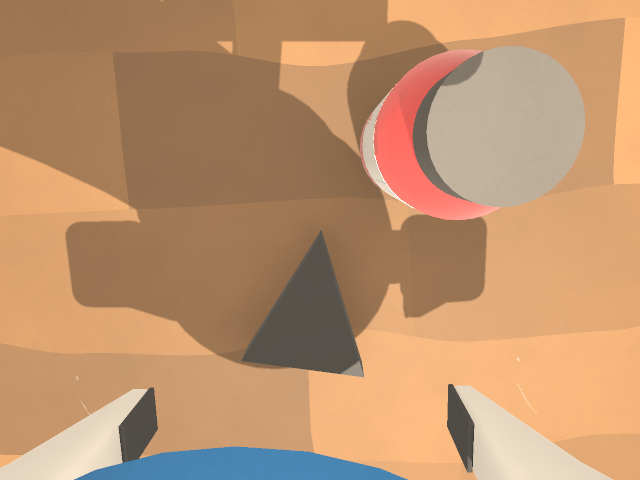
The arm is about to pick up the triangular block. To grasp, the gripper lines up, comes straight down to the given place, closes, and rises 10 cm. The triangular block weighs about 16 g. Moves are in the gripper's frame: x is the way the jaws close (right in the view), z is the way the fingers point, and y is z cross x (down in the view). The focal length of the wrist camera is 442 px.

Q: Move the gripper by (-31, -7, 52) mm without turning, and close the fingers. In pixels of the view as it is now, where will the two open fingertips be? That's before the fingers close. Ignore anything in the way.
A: (129, 323) and (336, 320)

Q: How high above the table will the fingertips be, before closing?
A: 5 mm

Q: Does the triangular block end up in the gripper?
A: No
